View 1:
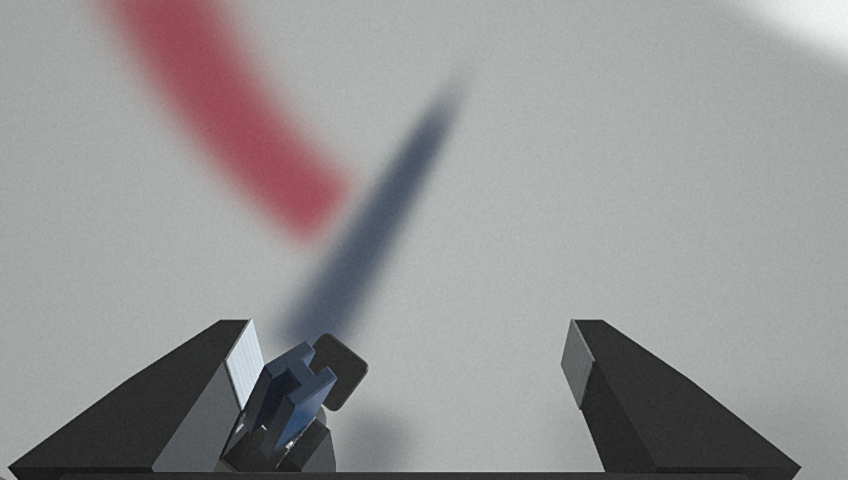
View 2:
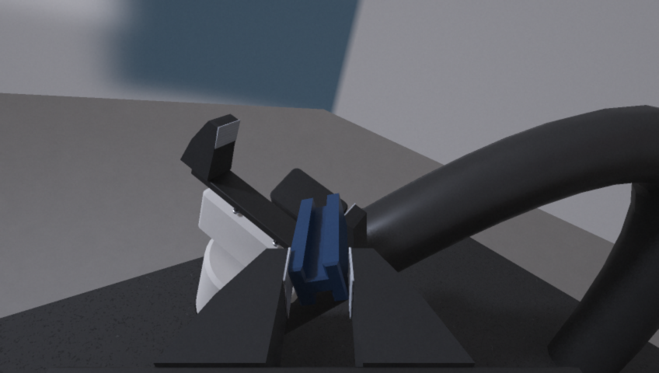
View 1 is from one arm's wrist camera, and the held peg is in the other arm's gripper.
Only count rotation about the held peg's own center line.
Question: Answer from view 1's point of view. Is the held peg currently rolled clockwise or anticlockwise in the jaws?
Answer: Clockwise
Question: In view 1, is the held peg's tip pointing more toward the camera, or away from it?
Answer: Toward
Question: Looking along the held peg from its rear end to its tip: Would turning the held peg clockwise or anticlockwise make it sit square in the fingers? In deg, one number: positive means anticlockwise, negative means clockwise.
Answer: -13
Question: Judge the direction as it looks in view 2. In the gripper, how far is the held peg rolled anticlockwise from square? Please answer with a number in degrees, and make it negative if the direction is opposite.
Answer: 13
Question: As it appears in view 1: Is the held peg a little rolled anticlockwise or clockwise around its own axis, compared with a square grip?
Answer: Clockwise
